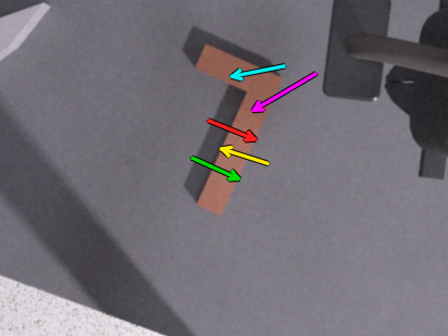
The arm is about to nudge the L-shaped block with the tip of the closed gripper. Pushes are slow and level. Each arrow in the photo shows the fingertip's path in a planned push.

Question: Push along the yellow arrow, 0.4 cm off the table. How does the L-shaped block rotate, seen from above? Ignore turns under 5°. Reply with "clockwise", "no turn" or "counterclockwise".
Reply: clockwise

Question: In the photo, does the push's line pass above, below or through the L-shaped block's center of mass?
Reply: Below it

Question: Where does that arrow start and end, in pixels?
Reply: From (267, 163) to (221, 148)
